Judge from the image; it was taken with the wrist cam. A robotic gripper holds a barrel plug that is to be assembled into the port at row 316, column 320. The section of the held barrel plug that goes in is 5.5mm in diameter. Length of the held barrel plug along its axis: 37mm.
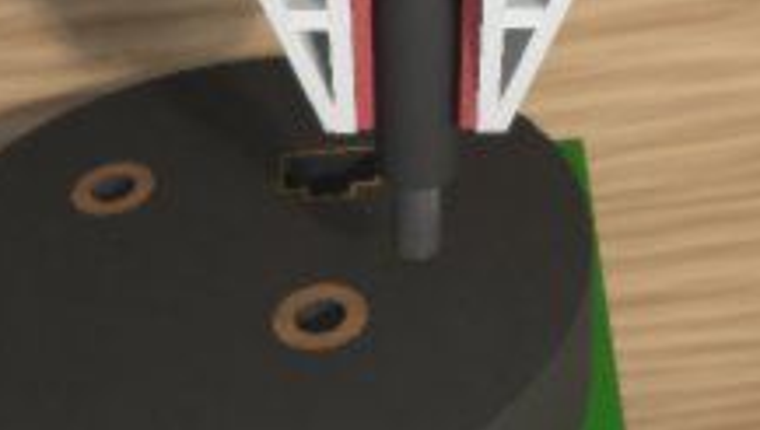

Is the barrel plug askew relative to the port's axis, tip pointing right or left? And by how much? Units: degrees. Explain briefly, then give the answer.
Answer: Tip at (416, 248)
20 mm back along its center line: (416, 92)
If it were straight, that would be at (396, 95)
The difference has a component of 19.7 px right
At about 9.82 px/mm, that's 19.7 / 9.82 = 2.0 mm
Its back end leans asin(2.0 / 20) = 6° that way, so its tip points left
Answer: 6° left

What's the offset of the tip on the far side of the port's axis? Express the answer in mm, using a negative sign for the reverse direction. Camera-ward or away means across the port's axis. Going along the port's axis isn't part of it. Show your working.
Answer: Tip at (416, 248), port at (320, 316)
Gap along the axis ≈ 4.9 mm
Pushed straight in, it lands at (420, 281)
Its miss has a component of 17.8 px farther from the camera
Scale that way ≈ 5.69 px/mm
Offset = 17.8 / 5.69 = 3.1 mm
Answer: 3.1

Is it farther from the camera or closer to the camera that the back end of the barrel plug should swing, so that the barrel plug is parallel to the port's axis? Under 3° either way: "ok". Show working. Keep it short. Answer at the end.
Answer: If it were straight, the barrel plug would be seen about 51° from end-on
It's seen about 52° from end-on
Its back end leans 52 - 51 = 1° farther from the camera, so its tip points closer to the camera
Answer: ok
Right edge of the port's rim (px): (346, 312)
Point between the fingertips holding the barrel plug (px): (416, 110)
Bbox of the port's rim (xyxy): [293, 298, 346, 335]
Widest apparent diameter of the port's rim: 54 px
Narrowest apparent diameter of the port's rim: 36 px
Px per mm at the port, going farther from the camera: 5.8
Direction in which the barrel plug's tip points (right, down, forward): [0.01, 0.66, 0.75]
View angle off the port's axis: 49°
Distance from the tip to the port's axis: 12.5 mm
